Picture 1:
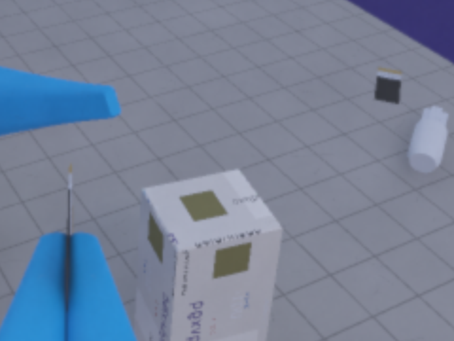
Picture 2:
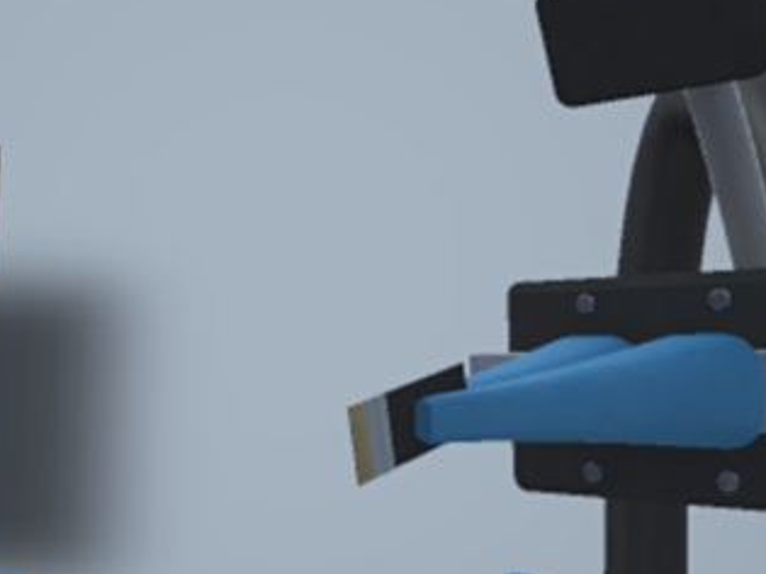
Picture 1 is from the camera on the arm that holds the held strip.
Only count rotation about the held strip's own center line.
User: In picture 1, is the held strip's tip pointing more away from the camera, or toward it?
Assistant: away
